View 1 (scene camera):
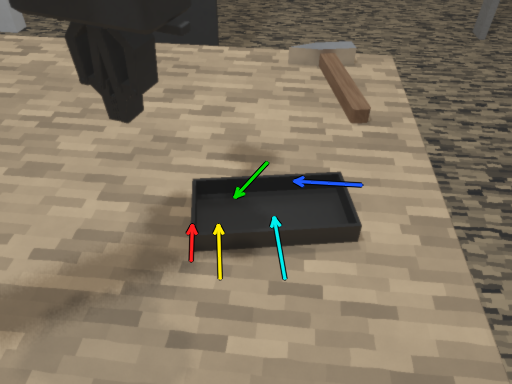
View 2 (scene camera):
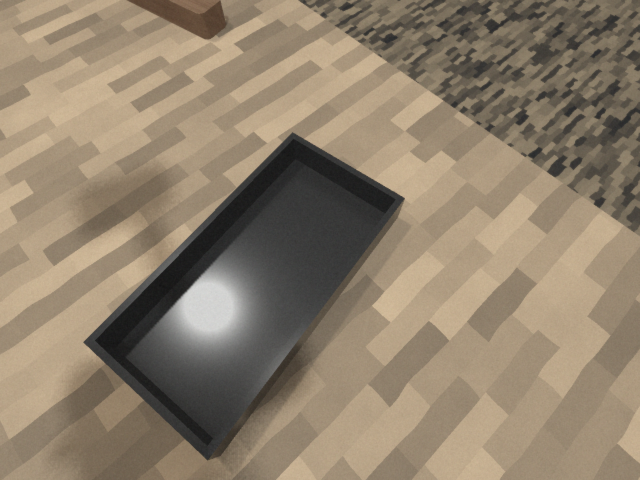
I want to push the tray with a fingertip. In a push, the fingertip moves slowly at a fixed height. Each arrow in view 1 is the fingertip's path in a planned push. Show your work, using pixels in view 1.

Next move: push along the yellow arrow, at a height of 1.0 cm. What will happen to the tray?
Center of mass: [271, 212]
Path: [220, 278] to [218, 225]
Looking along the push, its line passes 5.8 cm left of the center of mass.
Pushing on the left turns it clockwise.
Answer: It slides, and turns clockwise by about 20° (seen from above).
